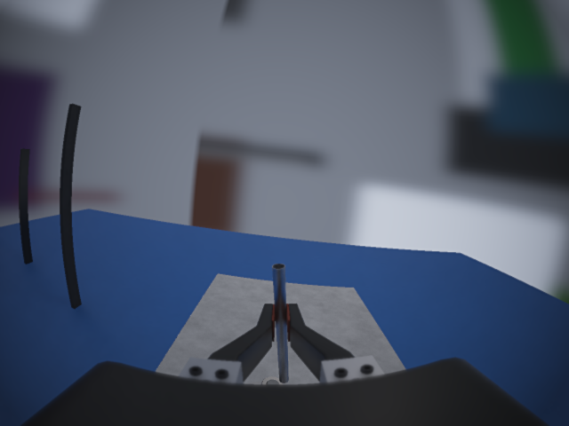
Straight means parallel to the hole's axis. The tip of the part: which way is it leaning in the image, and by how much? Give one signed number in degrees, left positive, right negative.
-13°
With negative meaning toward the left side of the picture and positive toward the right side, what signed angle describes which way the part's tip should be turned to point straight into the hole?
-13°
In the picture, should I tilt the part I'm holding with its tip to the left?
Yes
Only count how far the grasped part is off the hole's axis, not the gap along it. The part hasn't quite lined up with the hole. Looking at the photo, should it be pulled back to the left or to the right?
It should be pulled back to the left.
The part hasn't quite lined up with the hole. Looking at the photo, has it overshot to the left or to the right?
It has overshot to the right.
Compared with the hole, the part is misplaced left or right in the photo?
Right
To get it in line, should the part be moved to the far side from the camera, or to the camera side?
To the camera side, 3.5 mm.
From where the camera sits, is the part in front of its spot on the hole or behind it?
behind
